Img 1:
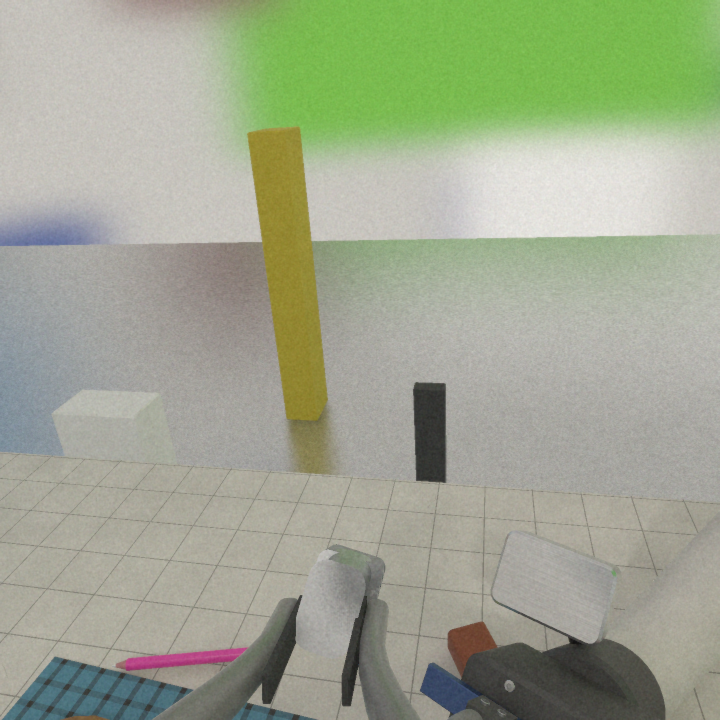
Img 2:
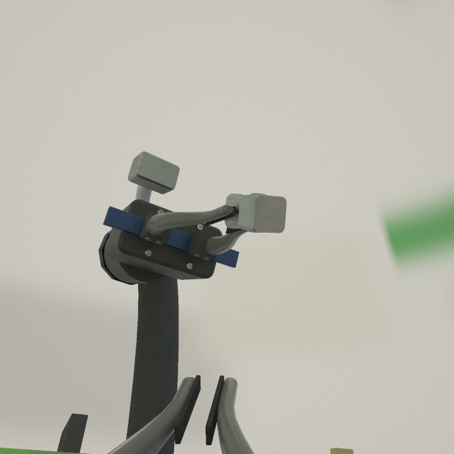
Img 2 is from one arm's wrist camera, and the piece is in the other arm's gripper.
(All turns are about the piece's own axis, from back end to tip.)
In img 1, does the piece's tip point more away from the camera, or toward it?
Away
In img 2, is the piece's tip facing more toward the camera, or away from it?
Toward
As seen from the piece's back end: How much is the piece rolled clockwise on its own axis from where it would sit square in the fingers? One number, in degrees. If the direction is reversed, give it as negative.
+17
